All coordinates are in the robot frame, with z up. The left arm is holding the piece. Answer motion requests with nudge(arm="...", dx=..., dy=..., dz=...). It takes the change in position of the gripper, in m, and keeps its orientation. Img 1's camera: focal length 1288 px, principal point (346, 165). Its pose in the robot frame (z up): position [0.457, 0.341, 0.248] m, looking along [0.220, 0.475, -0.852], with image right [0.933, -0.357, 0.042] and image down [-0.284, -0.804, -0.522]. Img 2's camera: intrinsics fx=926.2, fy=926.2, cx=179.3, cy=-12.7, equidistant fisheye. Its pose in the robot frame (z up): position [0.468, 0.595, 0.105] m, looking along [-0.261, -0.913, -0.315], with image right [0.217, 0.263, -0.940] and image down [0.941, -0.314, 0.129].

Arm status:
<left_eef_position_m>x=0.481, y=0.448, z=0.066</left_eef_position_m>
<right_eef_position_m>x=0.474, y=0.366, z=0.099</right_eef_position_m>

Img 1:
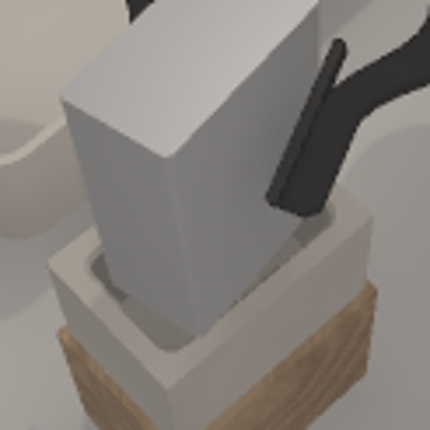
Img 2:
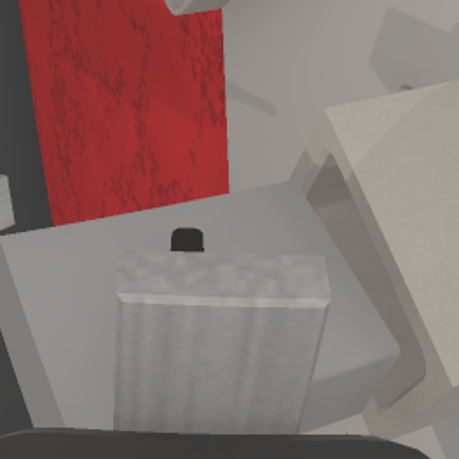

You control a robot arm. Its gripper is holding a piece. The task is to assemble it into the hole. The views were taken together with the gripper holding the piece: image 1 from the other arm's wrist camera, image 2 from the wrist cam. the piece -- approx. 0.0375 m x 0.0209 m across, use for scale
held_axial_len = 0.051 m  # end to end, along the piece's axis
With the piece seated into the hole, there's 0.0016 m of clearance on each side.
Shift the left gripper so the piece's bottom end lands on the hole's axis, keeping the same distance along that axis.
nudge(arm="left", dx=-0.001, dy=0.002, dz=0.000)
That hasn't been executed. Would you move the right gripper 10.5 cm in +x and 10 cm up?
nudge(arm="right", dx=0.105, dy=0.000, dz=0.100)
